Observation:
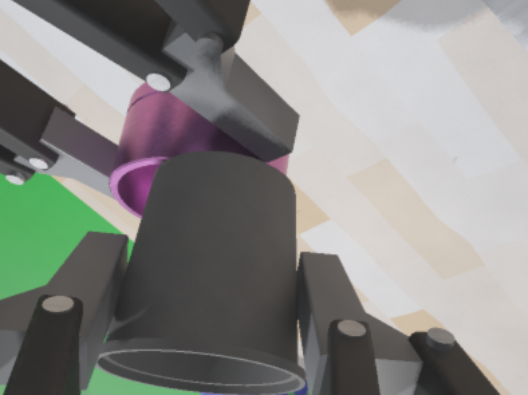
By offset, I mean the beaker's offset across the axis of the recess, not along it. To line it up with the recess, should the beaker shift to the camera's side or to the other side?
the other side
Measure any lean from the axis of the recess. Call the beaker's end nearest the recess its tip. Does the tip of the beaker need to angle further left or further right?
Further right
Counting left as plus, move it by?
6.1 mm
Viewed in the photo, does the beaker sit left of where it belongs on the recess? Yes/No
No
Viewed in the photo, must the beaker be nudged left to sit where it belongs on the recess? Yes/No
Yes
